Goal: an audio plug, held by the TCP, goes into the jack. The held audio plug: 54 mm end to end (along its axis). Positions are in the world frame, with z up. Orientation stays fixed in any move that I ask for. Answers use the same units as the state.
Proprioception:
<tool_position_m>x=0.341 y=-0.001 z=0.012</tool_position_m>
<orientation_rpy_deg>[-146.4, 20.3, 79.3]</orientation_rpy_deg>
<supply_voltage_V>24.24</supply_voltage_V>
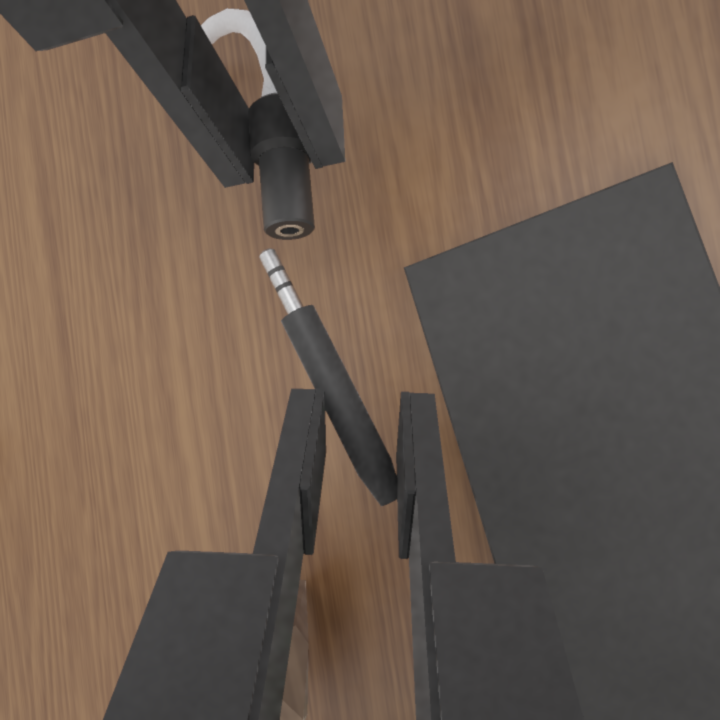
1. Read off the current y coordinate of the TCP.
-0.001 m
